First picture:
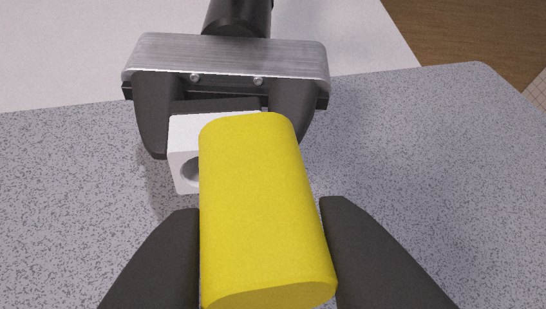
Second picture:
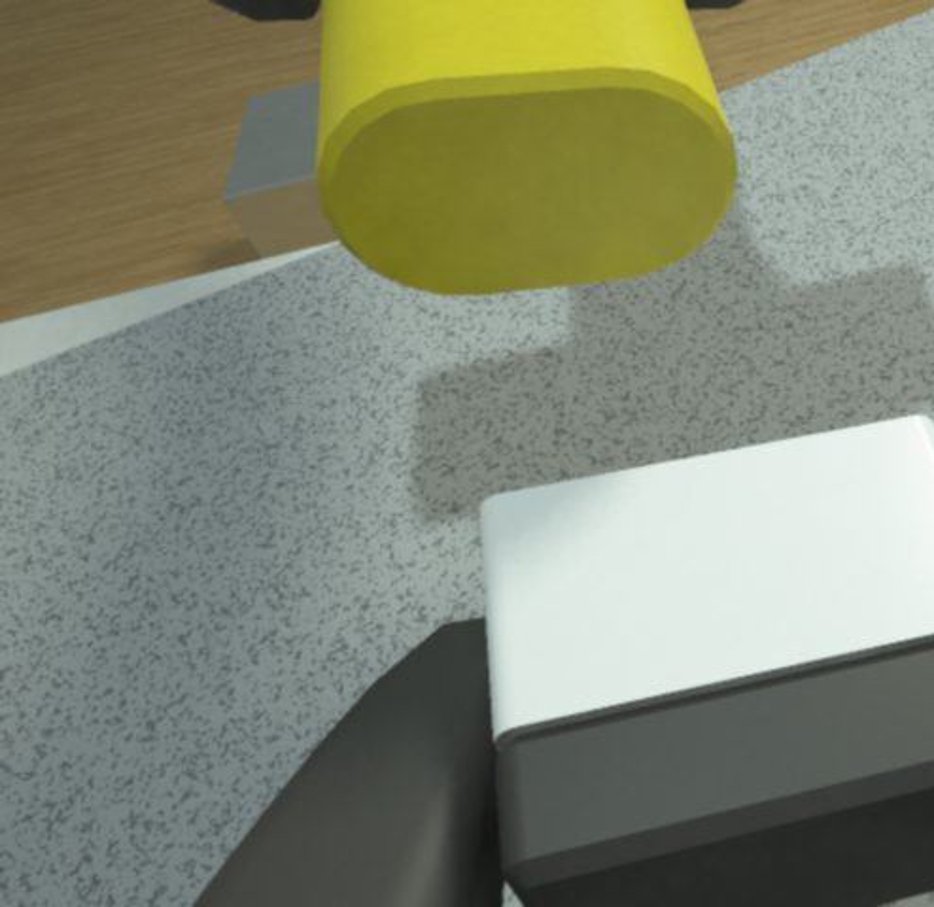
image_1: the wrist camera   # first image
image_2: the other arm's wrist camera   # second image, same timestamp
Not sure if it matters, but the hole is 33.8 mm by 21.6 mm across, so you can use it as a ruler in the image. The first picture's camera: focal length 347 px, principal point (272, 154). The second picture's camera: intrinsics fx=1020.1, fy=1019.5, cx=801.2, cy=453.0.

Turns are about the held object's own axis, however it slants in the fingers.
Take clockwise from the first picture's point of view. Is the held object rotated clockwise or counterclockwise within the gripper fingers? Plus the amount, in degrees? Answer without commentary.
0 degrees
